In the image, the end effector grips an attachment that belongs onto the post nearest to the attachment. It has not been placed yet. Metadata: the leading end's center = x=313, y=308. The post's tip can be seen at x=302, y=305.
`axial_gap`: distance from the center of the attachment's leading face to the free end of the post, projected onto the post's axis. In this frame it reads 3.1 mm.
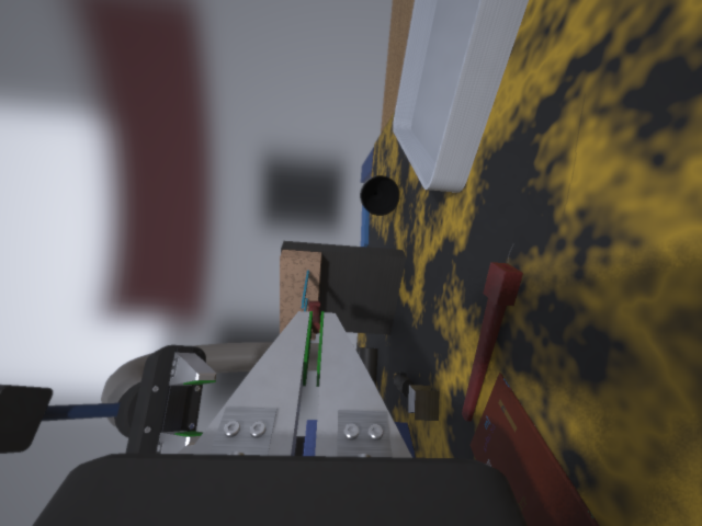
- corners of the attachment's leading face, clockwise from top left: x=308, y=300, x=319, y=300, x=318, y=316, x=308, y=316
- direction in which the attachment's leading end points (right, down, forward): [-0.14, 0.02, 0.99]
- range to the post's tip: 23.3 cm
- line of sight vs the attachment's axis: 8°
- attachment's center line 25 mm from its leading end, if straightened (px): x=311, y=330
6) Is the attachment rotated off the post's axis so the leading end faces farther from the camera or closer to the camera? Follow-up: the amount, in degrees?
28° farther
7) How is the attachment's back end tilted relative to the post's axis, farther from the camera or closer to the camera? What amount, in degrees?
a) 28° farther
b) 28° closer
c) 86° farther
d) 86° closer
b
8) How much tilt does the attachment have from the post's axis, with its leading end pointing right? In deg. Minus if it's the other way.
-1
